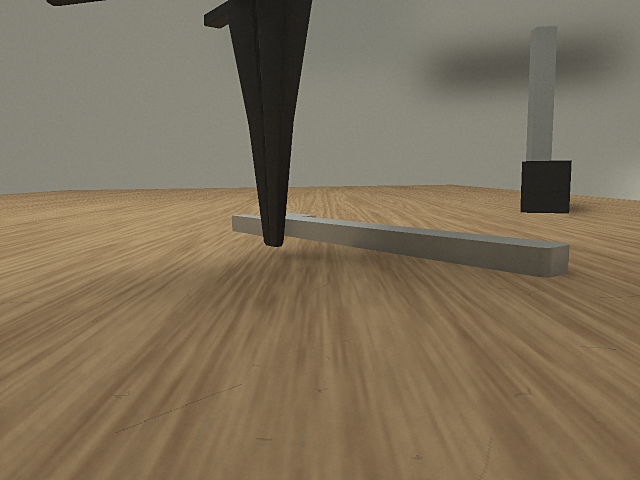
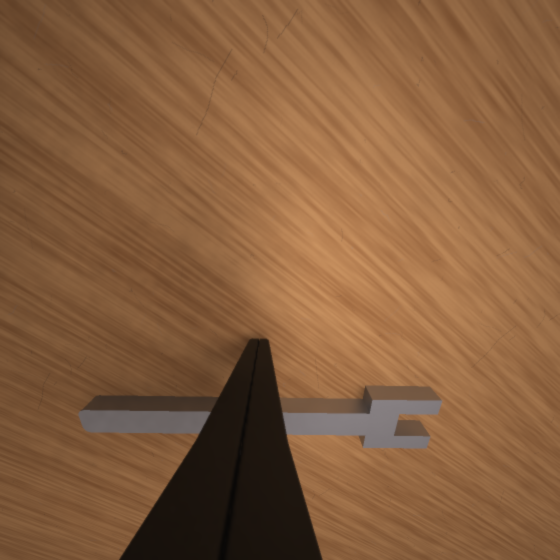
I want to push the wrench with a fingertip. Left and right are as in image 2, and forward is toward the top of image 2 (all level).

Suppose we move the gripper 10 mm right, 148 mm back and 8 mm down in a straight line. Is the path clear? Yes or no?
No
